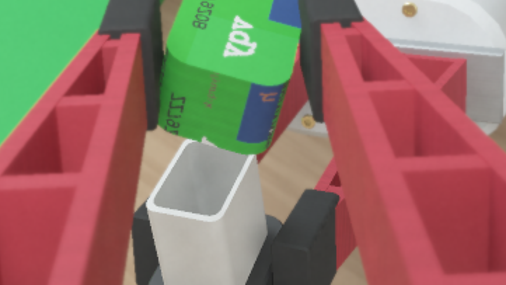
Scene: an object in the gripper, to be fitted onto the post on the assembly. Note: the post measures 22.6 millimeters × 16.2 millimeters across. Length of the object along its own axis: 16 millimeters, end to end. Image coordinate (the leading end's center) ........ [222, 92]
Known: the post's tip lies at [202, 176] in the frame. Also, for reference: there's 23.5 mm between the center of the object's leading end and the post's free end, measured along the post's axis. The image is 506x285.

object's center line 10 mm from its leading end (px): [232, 51]
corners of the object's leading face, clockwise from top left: [183, 32], [288, 61], [266, 162], [146, 128]
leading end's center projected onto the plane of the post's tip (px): [238, 191]
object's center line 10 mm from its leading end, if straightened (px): [214, 46]

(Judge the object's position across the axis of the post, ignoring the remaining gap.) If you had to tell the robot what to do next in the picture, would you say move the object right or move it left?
I'd say move it left.

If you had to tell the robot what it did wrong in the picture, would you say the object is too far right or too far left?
I'd say it's too far right.

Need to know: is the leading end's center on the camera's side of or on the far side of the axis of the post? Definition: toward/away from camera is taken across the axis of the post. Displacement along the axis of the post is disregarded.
camera's side

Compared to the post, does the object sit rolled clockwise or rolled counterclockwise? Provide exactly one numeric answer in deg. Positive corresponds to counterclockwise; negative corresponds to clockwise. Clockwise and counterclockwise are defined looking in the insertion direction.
9.9

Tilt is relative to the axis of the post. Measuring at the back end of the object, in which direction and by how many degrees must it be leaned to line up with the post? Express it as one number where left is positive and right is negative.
+17.0°

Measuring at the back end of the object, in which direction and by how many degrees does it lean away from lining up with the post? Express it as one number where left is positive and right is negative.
-17.0°

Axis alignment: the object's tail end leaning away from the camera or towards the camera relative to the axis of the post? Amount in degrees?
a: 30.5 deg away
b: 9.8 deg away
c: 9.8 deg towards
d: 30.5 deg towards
c

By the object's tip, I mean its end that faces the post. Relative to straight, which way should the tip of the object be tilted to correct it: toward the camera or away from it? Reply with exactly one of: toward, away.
toward

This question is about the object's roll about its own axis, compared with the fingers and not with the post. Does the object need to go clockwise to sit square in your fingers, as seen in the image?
No

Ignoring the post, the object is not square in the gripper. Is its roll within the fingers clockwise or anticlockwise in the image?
Clockwise
